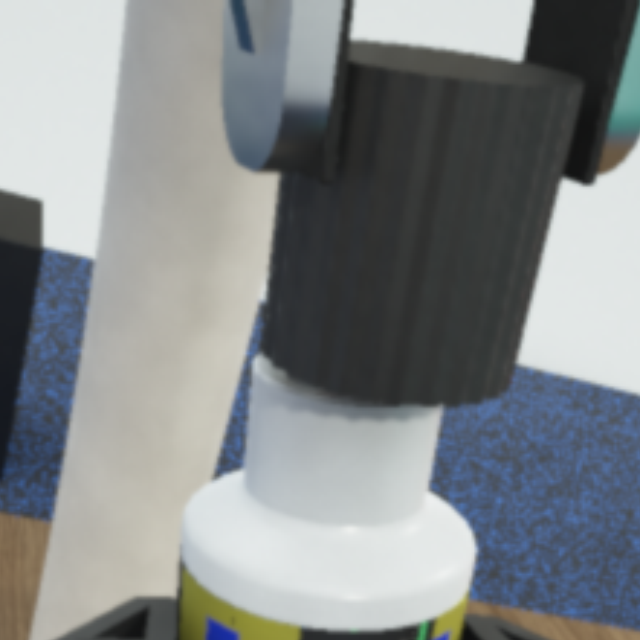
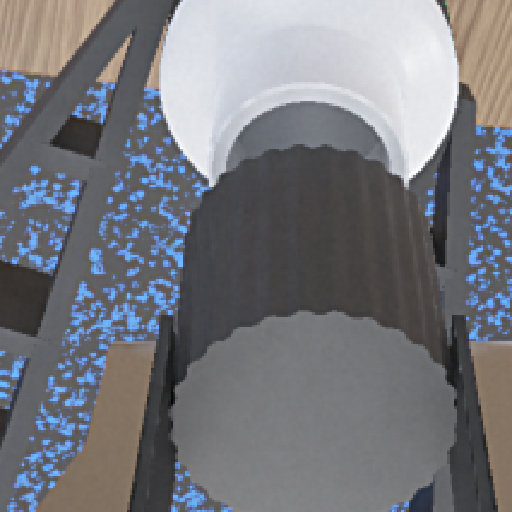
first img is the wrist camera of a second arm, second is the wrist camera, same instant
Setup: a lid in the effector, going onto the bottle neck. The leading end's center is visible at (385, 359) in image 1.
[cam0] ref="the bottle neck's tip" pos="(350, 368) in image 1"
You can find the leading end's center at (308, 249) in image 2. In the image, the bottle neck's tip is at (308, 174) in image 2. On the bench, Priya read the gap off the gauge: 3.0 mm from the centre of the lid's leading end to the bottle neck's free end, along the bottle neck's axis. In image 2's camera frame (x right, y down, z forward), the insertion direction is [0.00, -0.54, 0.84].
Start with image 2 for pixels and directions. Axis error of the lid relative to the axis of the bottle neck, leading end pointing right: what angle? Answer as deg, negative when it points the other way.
-1
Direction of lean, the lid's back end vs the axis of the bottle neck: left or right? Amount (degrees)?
Right, 1°
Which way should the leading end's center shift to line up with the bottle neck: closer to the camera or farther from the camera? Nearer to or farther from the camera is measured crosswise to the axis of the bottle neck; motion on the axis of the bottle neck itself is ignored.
Closer
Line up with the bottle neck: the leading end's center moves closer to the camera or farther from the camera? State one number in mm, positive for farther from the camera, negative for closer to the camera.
-6.5
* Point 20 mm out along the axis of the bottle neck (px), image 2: (307, 300)
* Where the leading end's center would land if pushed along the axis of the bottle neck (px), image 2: (308, 232)
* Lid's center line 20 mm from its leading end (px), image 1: (428, 121)
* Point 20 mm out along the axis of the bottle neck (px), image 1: (379, 145)
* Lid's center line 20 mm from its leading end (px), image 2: (313, 389)
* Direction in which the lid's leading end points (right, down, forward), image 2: [-0.02, -0.56, 0.83]
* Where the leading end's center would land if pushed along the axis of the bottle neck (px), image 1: (380, 391)
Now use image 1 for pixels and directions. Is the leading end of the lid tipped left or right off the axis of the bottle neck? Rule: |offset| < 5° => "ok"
ok
